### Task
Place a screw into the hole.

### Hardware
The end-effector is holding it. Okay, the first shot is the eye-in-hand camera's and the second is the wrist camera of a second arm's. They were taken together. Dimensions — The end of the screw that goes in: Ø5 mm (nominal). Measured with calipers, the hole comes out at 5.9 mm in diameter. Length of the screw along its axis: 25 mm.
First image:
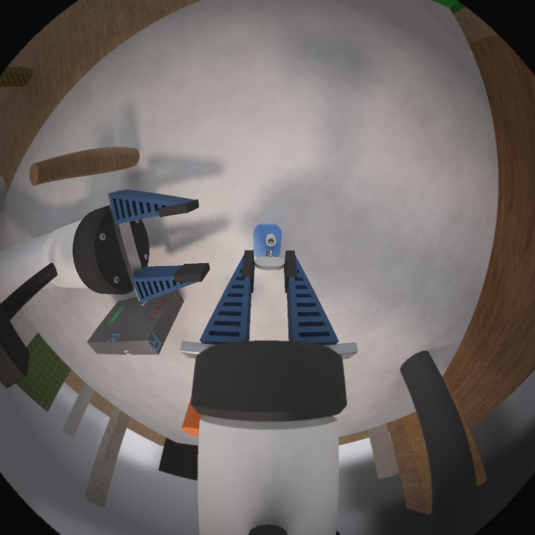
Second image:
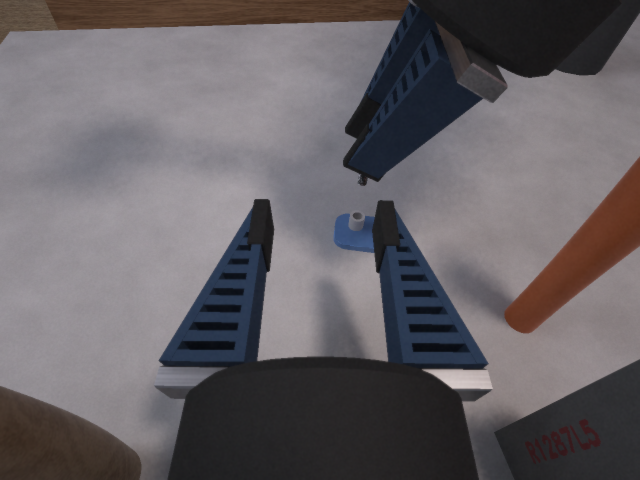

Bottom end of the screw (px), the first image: (269, 252)
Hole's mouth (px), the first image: (271, 241)
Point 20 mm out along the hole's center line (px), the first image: (271, 250)
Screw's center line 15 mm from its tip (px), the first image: (269, 261)
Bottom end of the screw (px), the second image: (362, 183)
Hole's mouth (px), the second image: (357, 215)
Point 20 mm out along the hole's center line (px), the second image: (362, 190)
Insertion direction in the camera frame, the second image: [-0.06, 0.64, 0.77]
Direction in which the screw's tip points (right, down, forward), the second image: [-0.06, 0.64, 0.76]
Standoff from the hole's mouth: 27 mm
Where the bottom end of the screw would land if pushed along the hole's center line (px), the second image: (355, 217)
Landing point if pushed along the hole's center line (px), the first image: (269, 240)
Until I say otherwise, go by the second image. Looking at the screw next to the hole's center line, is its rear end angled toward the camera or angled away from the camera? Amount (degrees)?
Can't tell exactly from this view: probably between 20.0° toward and 20.0° away. A closer look or another angle would help.
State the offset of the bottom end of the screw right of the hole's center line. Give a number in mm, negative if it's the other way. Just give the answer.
-1
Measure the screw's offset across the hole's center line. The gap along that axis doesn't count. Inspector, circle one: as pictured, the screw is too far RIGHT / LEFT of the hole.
Left
